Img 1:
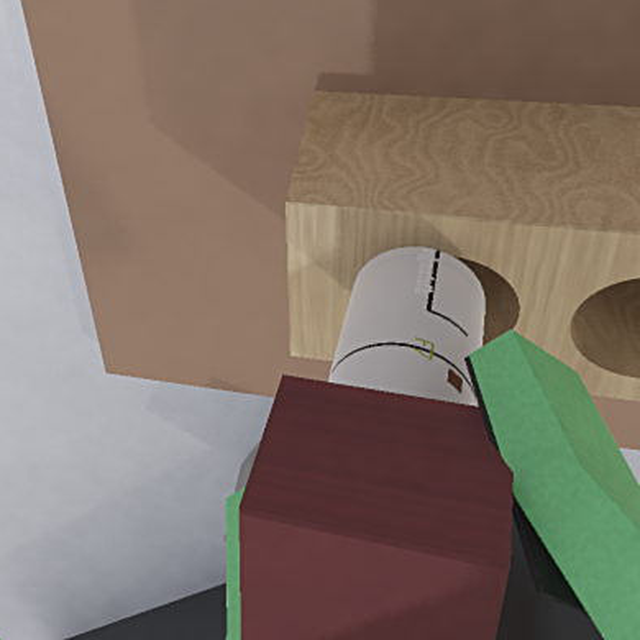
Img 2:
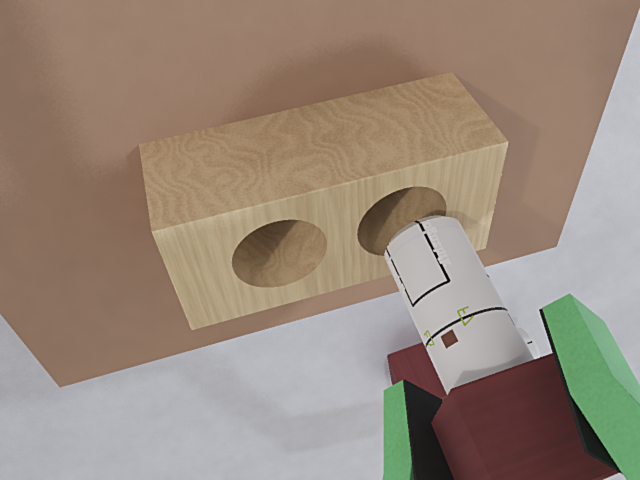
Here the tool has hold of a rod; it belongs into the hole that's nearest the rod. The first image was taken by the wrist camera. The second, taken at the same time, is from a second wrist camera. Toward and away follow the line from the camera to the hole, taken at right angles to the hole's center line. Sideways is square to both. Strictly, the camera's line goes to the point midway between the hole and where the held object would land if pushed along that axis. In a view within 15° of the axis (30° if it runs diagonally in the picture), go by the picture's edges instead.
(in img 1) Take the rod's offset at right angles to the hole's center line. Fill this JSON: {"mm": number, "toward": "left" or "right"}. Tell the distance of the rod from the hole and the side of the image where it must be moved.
{"mm": 4, "toward": "right"}
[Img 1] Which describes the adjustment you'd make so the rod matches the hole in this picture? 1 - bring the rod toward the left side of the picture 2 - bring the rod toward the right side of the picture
2
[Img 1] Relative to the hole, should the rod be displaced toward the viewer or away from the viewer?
Away from the viewer
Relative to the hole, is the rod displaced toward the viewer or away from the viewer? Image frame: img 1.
Toward the viewer
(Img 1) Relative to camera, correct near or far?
Far
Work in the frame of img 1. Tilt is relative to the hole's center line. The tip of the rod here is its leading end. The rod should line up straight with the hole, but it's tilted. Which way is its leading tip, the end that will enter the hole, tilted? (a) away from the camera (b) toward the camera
a
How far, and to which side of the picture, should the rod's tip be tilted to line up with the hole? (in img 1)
2° to the left
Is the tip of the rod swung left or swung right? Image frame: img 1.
It's swung right.
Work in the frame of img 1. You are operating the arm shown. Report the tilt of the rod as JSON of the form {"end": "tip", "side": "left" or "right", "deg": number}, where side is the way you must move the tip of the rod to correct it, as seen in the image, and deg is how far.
{"end": "tip", "side": "left", "deg": 2}
